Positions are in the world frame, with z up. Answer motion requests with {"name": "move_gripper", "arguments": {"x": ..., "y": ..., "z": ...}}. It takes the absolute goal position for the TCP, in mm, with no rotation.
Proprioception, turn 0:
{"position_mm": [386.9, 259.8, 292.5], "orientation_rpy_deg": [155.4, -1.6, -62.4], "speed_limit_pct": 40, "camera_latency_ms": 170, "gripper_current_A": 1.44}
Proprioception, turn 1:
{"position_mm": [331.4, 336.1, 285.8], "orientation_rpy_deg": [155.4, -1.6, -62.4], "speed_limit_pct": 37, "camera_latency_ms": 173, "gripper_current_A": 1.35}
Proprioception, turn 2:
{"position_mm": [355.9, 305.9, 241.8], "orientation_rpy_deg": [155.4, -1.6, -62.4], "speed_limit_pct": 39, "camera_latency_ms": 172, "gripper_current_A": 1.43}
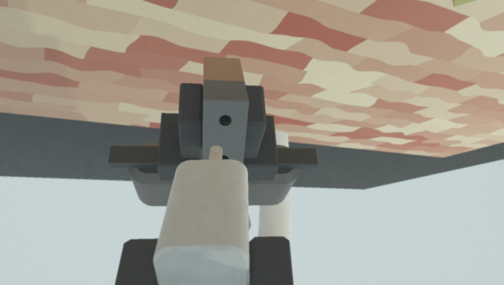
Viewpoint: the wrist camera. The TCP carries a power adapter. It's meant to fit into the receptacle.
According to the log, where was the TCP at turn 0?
[386.9, 259.8, 292.5]
